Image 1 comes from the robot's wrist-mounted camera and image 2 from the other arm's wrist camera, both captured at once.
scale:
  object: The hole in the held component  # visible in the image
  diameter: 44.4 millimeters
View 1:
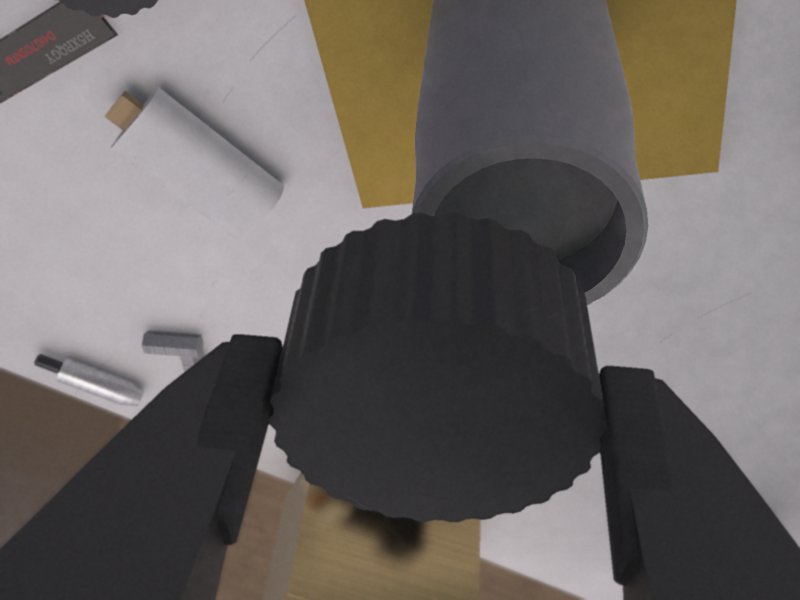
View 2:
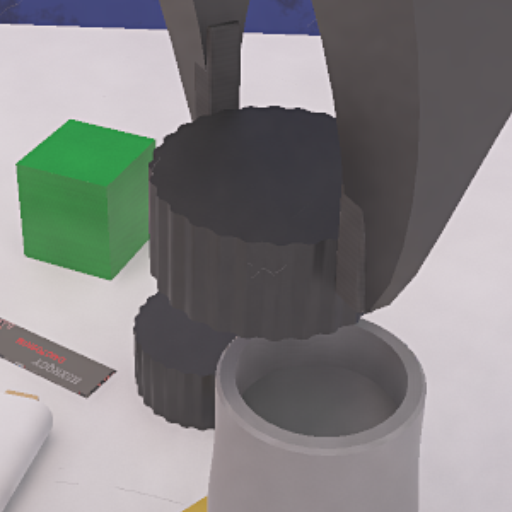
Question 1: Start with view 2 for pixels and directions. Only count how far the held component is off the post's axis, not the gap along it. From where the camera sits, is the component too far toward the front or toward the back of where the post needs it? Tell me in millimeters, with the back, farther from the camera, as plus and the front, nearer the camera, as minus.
+10.5 mm
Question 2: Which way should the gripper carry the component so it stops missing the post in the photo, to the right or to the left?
It should carry it to the right.
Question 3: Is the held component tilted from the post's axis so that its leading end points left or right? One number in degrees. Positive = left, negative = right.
+1
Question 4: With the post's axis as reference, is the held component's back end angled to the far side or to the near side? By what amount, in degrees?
Near side, 1 deg
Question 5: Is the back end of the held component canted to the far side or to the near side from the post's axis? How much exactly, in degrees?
Near side, 1 deg
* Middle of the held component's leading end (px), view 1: (438, 329)
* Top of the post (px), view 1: (526, 239)
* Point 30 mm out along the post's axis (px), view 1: (531, 362)
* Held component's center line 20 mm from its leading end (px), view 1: (435, 424)
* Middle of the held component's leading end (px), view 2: (271, 259)
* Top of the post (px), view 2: (321, 374)
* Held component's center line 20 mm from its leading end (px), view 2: (277, 177)
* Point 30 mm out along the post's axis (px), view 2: (329, 255)
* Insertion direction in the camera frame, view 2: [-0.04, 0.87, 0.49]
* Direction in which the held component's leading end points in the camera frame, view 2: [-0.06, 0.86, 0.51]
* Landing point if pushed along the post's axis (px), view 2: (269, 338)
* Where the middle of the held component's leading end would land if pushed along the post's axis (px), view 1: (444, 250)
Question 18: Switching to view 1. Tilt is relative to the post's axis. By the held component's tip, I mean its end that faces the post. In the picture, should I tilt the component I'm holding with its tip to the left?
No
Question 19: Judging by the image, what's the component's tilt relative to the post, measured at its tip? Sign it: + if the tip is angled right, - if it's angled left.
-2°
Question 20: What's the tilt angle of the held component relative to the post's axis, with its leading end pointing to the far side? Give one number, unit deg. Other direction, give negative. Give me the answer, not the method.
0
